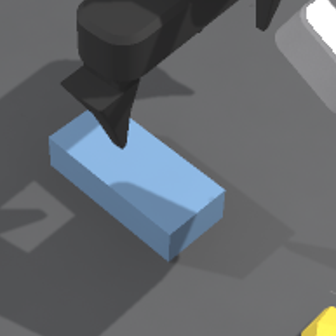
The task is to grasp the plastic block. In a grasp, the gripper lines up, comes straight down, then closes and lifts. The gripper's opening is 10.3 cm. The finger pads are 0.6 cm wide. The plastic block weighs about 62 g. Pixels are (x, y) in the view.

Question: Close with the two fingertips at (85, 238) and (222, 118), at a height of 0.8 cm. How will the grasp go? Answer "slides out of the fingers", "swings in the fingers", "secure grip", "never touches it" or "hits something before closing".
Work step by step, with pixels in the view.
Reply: Way in: clear.
The fingers overlap it by 1.3 cm from their tips.
Width at the pads: 3.7 cm
Once gripped, the pads press on it head-on.
Weight: about 62 g
Center of mass: (135, 177), 0.6 cm horizontally from the middle of where it's gripped
The pads can hold that.
Answer: secure grip
